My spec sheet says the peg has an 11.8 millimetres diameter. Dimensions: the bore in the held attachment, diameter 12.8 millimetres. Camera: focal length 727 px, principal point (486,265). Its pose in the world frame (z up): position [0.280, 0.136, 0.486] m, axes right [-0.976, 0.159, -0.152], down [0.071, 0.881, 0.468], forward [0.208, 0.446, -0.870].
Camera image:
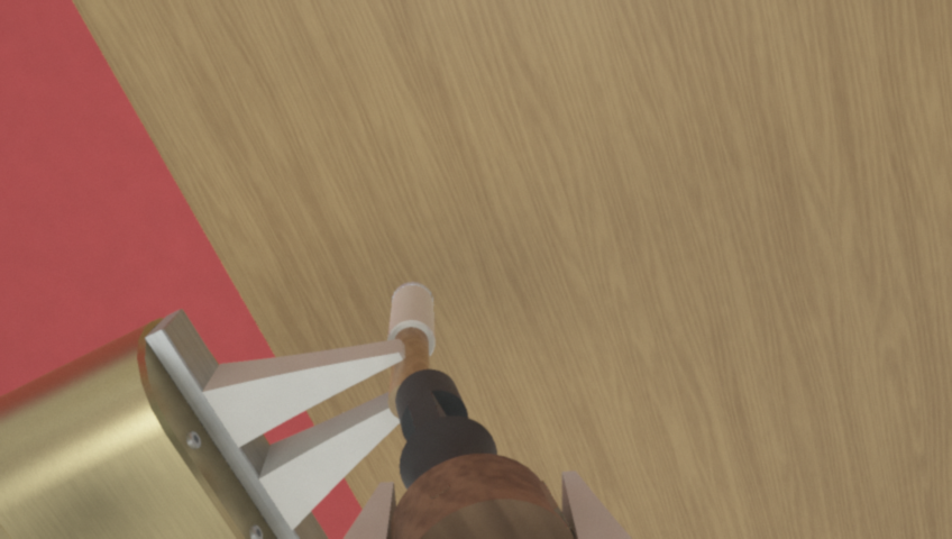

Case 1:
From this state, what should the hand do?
Swing the held attachment's back end 8 deg to the left, pivoting on its leading end. Move the held attachment 4.8 mm to the left and 2.6 mm further from the camera. Then push it straight on.
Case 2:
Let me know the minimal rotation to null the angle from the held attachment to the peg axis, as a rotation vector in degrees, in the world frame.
[0, 8, 2]
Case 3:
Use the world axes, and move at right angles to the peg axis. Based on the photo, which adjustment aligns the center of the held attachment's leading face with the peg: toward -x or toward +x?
+x
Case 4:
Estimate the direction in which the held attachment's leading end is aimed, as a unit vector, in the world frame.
[0.40, 0.18, -0.90]
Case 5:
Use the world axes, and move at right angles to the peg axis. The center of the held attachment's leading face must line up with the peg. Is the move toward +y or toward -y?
+y
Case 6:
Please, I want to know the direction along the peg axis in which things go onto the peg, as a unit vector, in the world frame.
[0.27, 0.19, -0.94]
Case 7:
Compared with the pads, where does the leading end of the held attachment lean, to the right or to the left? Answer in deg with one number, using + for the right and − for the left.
-11
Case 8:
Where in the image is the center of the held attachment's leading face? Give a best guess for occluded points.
(426,398)
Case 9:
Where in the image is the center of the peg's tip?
(409,402)
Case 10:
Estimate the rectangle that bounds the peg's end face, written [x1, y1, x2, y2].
[388, 382, 430, 421]
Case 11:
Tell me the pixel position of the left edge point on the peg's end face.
(388,402)
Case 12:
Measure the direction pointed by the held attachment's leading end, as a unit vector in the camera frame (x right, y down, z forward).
[-0.22, -0.24, 0.95]
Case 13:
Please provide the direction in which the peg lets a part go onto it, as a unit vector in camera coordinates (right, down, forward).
[-0.09, -0.26, 0.96]
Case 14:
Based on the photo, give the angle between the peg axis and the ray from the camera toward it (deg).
25 deg
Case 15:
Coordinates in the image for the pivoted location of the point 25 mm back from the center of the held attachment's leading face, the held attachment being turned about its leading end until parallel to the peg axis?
(427,442)
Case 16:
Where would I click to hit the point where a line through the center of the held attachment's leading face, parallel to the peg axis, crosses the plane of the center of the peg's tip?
(426,393)
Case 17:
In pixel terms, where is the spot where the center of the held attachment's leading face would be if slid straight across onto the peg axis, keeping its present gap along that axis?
(409,407)
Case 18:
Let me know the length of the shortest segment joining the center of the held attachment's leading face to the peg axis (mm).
5.5 mm
